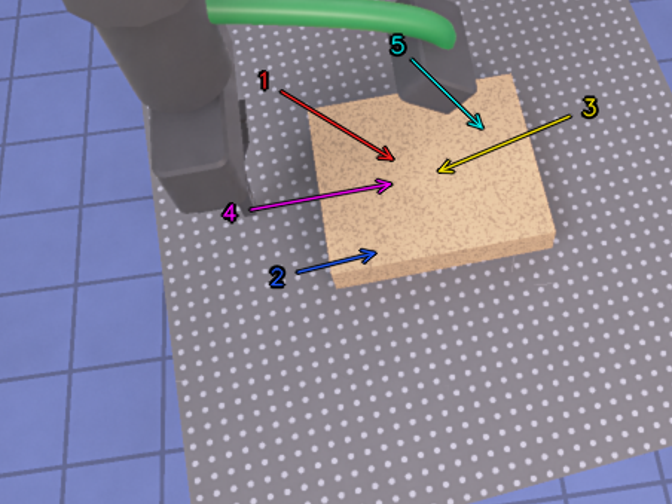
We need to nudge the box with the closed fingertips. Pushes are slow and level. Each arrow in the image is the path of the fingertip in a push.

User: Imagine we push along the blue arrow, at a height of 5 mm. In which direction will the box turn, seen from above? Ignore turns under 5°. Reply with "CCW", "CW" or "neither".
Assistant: CCW
